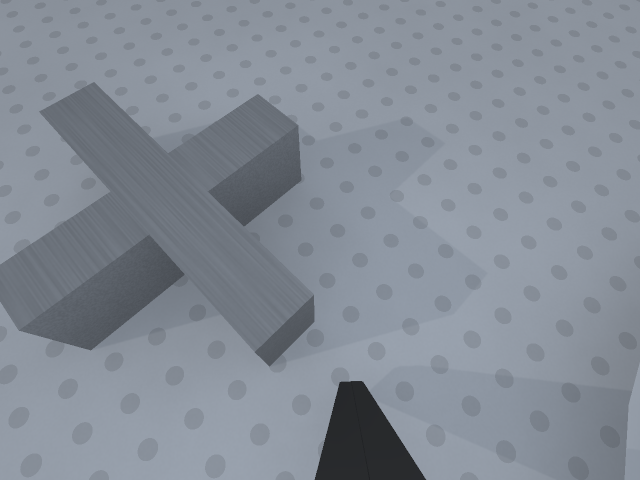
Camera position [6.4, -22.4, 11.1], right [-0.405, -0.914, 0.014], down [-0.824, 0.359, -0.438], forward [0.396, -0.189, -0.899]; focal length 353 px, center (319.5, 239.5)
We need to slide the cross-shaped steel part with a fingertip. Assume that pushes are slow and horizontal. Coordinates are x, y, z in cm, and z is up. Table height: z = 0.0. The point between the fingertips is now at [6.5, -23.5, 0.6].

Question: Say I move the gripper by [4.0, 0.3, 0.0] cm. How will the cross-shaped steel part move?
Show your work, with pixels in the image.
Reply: The push goes from [350, 390] to [285, 269].
In the image, it goes mostly up.
The center of mass is at [177, 217]. Projected to the push's height, it's at [186, 229].
The push's line passes right of the center of mass.
Pushing up, right of the center of mass, turns it counterclockwise.
Answer: It slides, and turns counterclockwise by about 10° (seen from above).

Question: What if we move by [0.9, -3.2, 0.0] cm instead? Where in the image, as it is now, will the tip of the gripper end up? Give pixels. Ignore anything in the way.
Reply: [432, 314]
